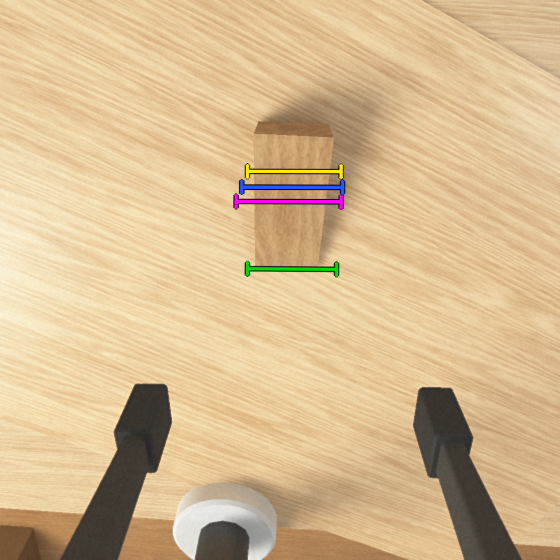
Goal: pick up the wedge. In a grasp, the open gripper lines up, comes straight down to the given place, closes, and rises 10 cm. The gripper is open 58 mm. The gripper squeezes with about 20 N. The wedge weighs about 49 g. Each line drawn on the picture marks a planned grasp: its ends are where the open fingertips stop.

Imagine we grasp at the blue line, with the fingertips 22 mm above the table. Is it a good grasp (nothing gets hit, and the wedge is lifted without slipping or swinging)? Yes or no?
Yes
